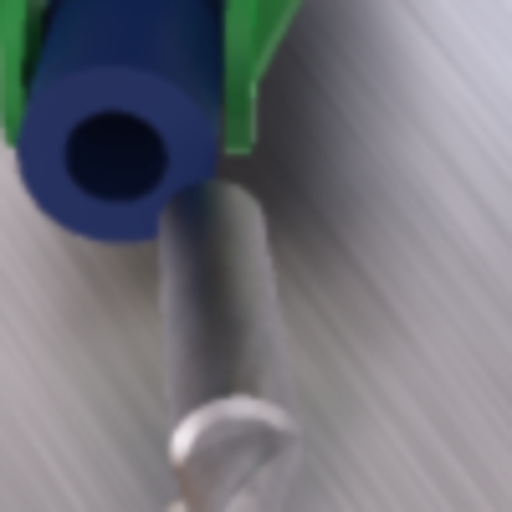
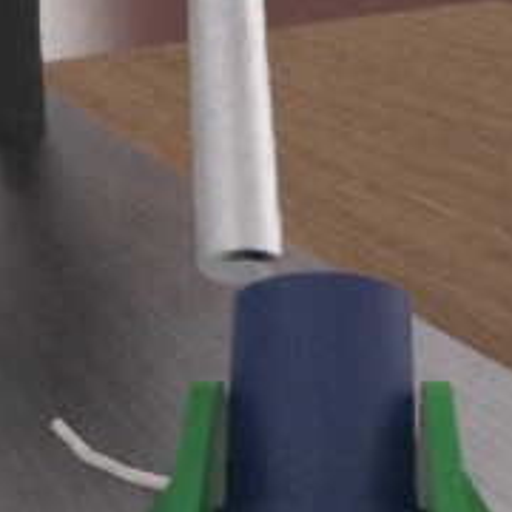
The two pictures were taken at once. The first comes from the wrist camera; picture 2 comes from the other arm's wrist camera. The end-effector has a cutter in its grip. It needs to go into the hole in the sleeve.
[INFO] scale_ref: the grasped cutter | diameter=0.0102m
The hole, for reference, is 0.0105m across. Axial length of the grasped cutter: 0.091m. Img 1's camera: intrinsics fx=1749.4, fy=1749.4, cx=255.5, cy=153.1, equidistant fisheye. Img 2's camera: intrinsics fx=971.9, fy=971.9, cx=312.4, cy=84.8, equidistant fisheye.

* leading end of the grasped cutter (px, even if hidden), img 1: [210, 223]
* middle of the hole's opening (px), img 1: [115, 157]
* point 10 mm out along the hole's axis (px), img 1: [105, 208]
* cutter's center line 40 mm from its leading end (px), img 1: [237, 453]
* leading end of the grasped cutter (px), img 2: [241, 272]
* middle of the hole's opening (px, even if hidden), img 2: [321, 306]
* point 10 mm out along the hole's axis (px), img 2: [322, 226]
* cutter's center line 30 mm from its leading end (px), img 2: [228, 57]
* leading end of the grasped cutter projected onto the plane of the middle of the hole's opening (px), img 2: [239, 318]
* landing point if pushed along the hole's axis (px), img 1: [213, 193]
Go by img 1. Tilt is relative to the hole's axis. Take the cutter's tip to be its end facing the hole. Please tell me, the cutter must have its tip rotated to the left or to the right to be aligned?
To the right.
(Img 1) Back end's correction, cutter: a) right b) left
b
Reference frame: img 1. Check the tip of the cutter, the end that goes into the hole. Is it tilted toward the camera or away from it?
Away from it
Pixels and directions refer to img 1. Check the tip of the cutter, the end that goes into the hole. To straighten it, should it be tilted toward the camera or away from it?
Toward the camera
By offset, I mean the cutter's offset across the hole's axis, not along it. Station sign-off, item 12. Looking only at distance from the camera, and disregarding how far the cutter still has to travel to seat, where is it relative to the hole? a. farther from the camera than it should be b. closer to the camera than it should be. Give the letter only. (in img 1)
a
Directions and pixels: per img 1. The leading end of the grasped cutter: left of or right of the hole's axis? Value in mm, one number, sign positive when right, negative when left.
+10
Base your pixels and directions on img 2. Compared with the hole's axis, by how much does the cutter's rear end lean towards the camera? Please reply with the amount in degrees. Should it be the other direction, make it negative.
+4
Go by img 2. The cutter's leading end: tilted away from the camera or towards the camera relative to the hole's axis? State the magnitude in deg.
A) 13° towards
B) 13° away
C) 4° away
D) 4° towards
C
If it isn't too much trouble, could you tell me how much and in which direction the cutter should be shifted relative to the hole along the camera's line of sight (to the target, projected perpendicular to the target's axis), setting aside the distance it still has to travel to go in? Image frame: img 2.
5 mm toward the camera
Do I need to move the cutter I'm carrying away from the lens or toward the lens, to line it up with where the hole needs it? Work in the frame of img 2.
I need to move it toward the lens.
